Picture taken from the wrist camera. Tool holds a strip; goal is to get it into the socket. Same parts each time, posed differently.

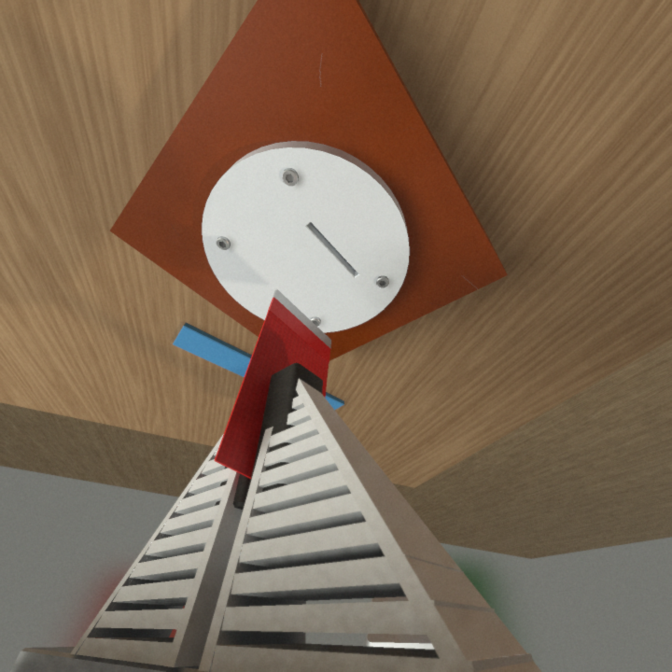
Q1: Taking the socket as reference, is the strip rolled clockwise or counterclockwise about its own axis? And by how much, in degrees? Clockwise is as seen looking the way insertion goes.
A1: Clockwise, 2°

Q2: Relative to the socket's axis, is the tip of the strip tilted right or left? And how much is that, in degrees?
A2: Left, 1°

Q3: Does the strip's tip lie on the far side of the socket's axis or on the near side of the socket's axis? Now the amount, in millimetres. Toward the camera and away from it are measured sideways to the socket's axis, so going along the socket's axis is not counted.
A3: Far side, 7 mm
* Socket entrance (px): x=334, y=251
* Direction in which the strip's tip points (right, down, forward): [0.06, -0.67, 0.74]

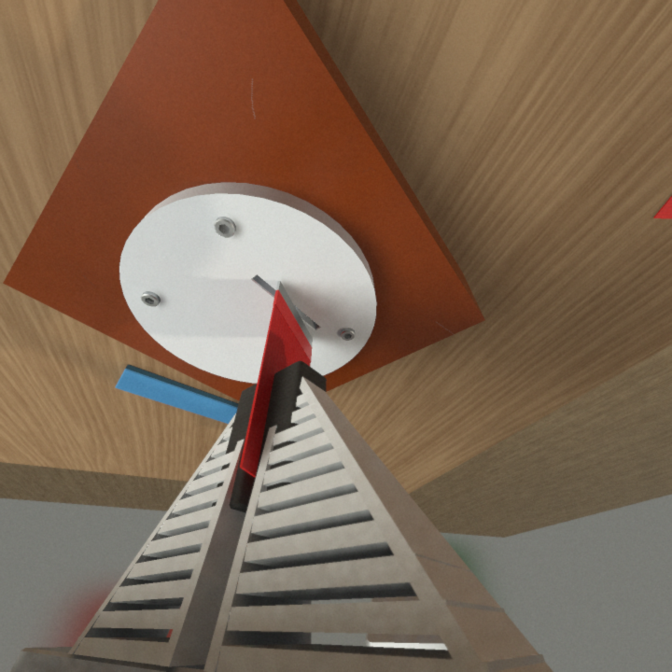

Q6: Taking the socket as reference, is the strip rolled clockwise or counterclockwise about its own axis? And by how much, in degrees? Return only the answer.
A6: Clockwise, 21°

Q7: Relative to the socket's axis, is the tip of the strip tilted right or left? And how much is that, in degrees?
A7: 0°

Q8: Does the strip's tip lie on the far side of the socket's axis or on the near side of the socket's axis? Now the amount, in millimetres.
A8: Far side, 2 mm
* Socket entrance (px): x=288, y=305
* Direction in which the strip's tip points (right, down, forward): [0.00, -0.73, 0.69]

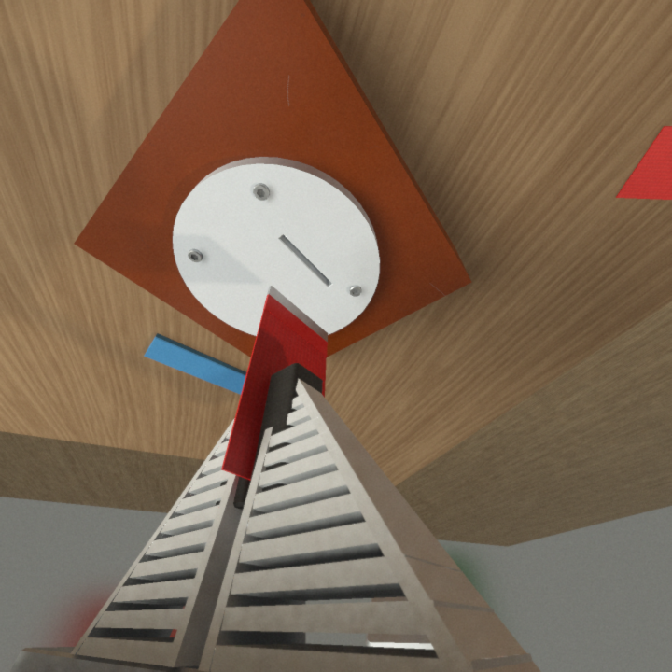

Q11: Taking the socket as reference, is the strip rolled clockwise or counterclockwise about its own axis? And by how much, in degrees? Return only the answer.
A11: 0°

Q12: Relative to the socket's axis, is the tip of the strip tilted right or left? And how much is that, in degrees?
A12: 0°

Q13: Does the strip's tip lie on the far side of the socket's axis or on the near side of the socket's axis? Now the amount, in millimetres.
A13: 0 mm
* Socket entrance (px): x=307, y=262
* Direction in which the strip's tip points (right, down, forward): [0.01, -0.72, 0.69]

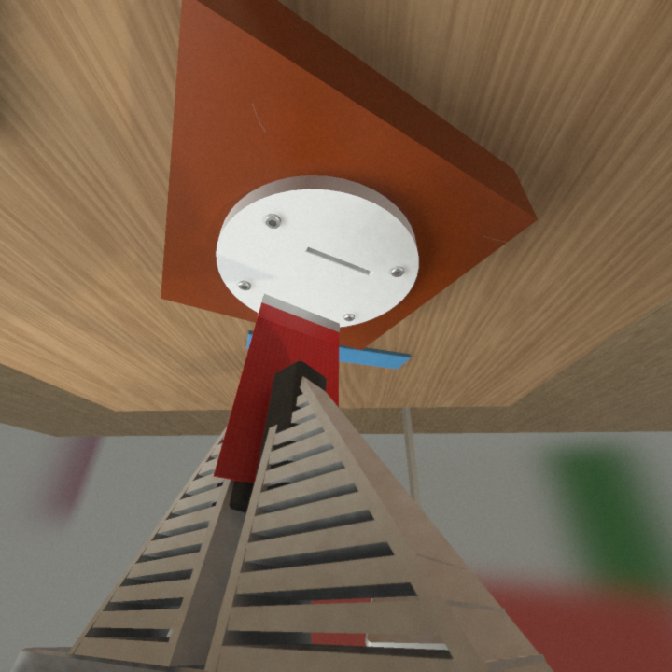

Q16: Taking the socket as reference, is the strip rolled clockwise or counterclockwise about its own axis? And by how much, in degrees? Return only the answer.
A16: 0°

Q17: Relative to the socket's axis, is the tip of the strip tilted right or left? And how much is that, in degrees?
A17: Right, 1°

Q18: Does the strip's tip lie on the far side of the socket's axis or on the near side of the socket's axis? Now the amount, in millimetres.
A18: Near side, 6 mm
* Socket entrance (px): x=340, y=262
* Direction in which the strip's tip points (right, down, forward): [0.01, -0.72, 0.69]

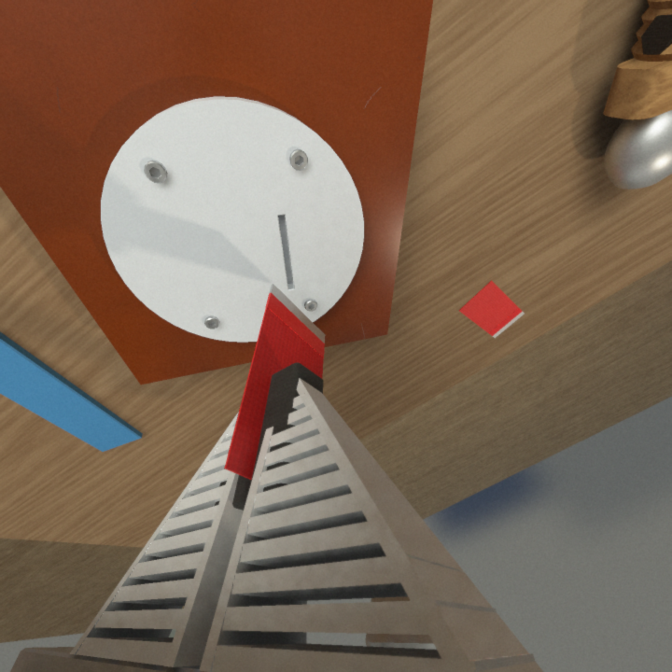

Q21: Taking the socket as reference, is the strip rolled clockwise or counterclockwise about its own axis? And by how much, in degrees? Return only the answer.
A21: Counterclockwise, 34°

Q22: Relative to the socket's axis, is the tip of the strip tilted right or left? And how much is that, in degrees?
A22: Right, 17°

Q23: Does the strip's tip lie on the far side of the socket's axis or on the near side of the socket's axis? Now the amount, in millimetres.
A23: Far side, 10 mm
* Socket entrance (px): x=287, y=255
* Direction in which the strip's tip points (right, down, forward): [0.01, -0.72, 0.69]

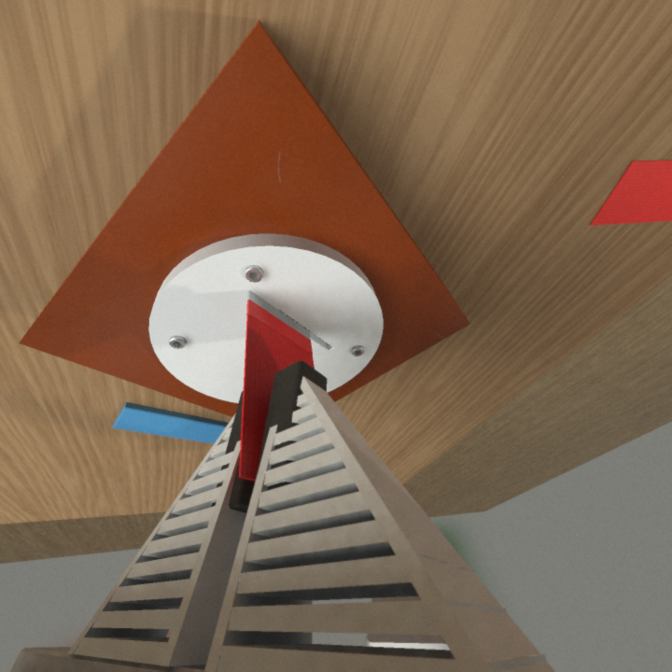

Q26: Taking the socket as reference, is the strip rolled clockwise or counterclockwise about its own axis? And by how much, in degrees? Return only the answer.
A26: 0°

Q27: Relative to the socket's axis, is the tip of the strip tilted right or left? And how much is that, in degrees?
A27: 0°

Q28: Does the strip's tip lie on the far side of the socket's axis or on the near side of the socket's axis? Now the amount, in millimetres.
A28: Near side, 10 mm
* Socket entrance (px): x=306, y=332
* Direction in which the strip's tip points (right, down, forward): [-0.16, -0.72, 0.68]

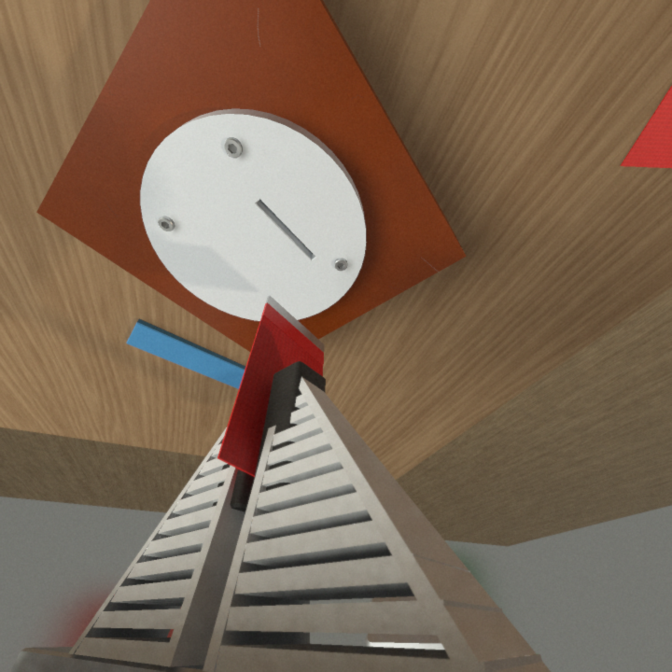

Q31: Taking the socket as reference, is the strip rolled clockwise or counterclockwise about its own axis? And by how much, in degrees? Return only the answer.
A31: 0°

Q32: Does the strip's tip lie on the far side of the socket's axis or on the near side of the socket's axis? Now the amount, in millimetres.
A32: Far side, 14 mm
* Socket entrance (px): x=287, y=232
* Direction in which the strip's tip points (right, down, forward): [-0.01, -0.63, 0.78]
